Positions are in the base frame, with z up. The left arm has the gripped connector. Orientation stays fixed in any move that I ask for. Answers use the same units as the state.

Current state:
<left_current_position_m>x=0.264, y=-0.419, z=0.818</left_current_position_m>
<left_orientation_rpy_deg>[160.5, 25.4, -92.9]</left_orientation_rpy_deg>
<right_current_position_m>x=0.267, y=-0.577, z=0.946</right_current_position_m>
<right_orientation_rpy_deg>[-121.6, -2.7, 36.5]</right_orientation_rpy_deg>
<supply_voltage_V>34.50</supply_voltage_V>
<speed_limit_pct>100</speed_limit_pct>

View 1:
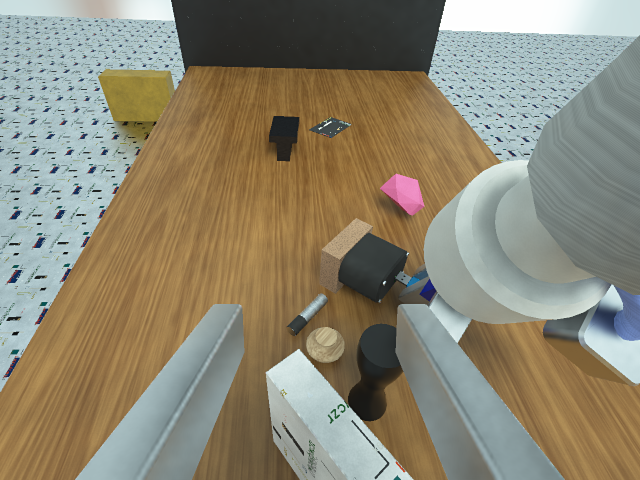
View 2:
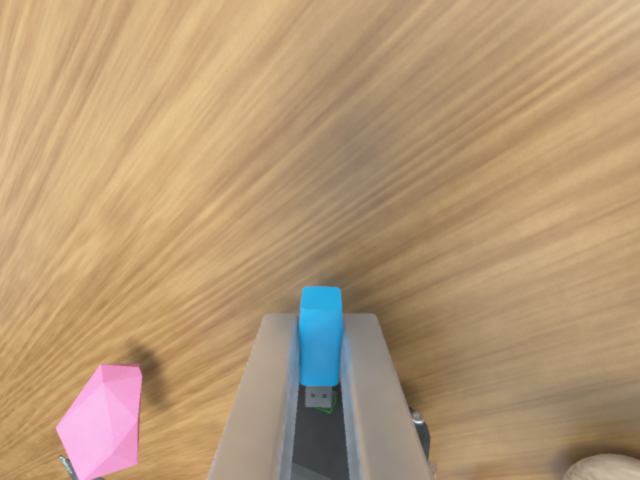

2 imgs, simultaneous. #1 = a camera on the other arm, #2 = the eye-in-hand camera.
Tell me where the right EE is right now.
x=0.267, y=-0.577, z=0.946
